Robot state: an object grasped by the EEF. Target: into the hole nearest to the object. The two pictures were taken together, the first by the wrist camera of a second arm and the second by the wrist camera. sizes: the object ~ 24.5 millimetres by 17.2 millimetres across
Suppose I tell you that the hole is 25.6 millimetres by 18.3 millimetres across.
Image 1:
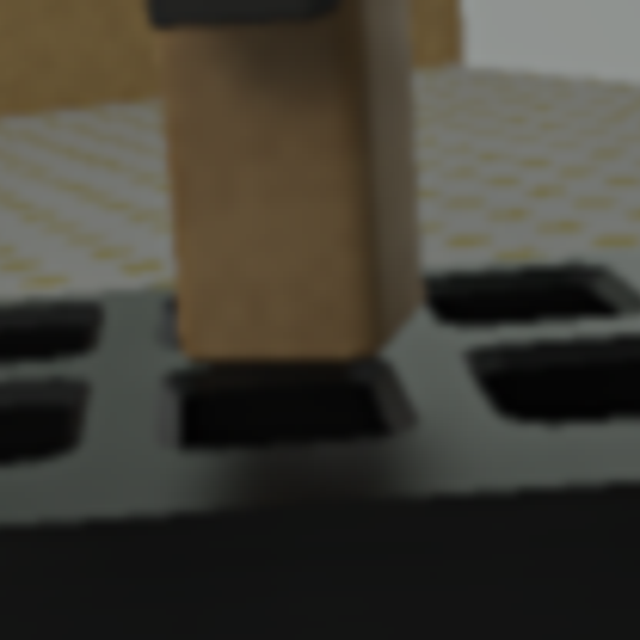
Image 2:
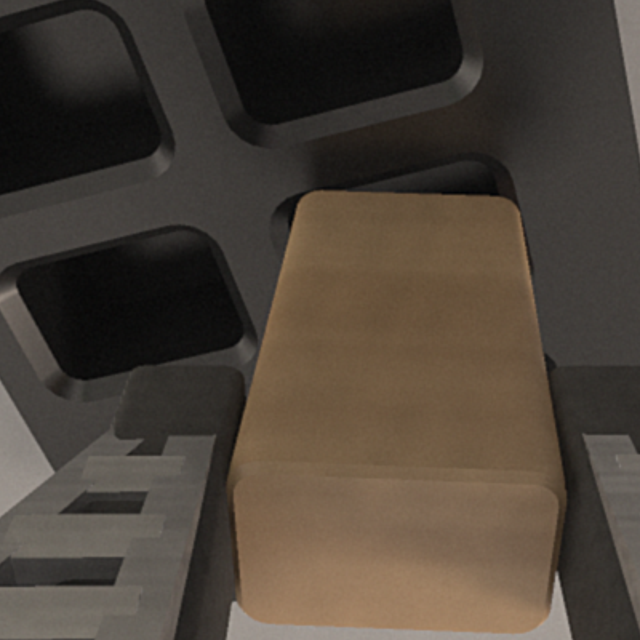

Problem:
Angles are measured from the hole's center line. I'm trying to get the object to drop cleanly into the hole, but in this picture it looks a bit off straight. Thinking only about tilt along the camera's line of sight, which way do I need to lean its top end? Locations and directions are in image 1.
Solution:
Toward the camera
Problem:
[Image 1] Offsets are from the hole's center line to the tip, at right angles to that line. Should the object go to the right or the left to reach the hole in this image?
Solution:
The left
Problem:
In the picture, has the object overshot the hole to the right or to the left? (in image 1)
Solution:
It has overshot to the right.
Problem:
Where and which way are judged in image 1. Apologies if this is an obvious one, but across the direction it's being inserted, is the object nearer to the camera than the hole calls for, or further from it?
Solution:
nearer
